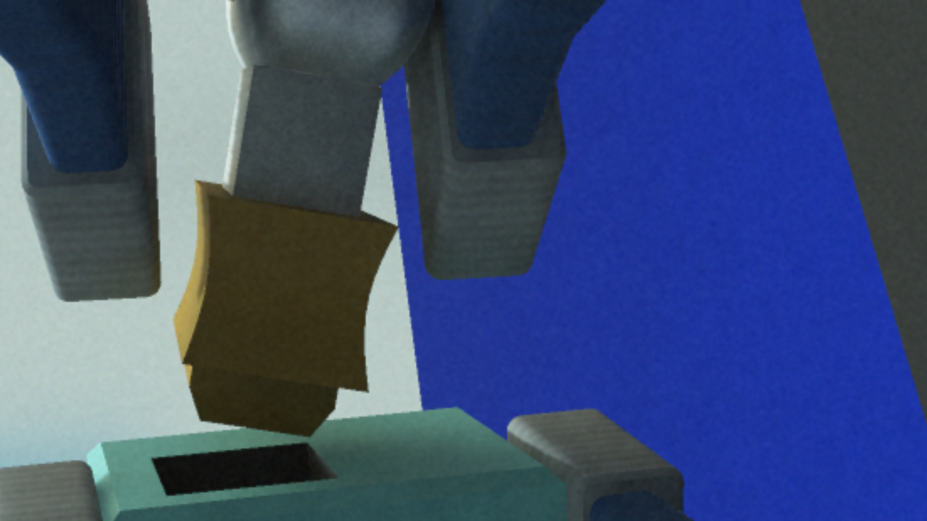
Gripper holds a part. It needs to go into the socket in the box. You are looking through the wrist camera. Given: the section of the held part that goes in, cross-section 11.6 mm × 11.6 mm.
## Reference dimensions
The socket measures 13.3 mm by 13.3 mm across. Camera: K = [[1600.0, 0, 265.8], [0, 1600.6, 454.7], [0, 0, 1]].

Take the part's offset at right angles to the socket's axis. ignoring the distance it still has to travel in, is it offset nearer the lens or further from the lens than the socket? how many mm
further from the lens, 5 mm
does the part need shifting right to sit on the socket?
no
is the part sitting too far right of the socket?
yes
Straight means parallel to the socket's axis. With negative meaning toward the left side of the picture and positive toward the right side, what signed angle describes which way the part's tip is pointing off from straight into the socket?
-13°
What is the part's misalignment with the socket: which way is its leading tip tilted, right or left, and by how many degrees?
Left, 13 degrees
